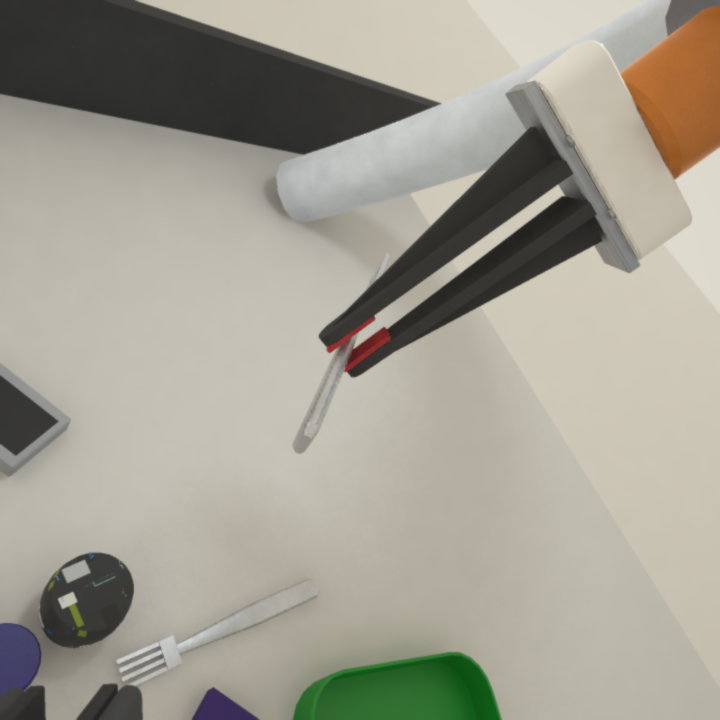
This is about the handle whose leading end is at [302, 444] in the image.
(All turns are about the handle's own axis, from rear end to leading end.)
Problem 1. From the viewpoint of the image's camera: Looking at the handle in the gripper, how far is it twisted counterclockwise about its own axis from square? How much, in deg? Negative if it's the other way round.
24
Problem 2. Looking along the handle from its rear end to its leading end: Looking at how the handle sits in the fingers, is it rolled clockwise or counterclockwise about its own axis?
Clockwise
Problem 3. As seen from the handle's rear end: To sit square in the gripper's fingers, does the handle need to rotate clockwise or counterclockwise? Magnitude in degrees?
Counterclockwise, 24 degrees
